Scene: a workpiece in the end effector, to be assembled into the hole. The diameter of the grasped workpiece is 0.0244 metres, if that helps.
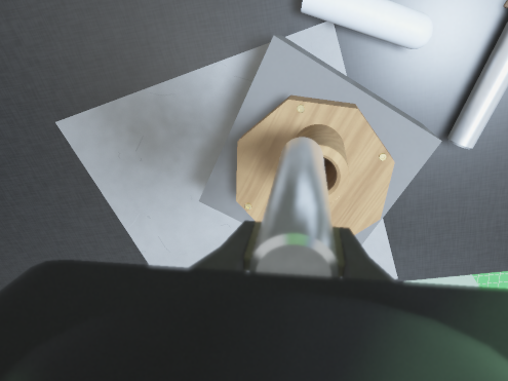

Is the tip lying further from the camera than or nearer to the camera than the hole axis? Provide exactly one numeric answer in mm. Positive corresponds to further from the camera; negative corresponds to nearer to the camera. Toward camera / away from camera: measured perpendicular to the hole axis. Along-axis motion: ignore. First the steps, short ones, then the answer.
Tip at (302, 157), hole at (316, 176)
Gap along the axis ≈ 2.2 mm
Pushed straight in, it lands at (302, 156)
Its miss has a component of 18.9 px nearer to the camera
Scale that way ≈ 1.6 px/mm
Offset = 18.9 / 1.6 = 11.8 mm
So: -11.8
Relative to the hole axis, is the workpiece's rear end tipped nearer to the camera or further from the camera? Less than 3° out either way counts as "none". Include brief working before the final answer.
Tip at (302, 157)
50 mm back along its center line: (299, 188)
If it were straight, that would be at (295, 192)
The difference has a component of 4.2 px nearer to the camera
At about 2.05 px/mm, that's 4.2 / 2.05 = 2.0 mm
Its rear end leans asin(2.0 / 50) = 2° that way, so its tip points further from the camera
So: none
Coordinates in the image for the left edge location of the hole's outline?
(296, 174)
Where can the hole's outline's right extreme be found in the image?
(337, 179)
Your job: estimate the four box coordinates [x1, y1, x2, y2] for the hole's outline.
[296, 157, 337, 195]
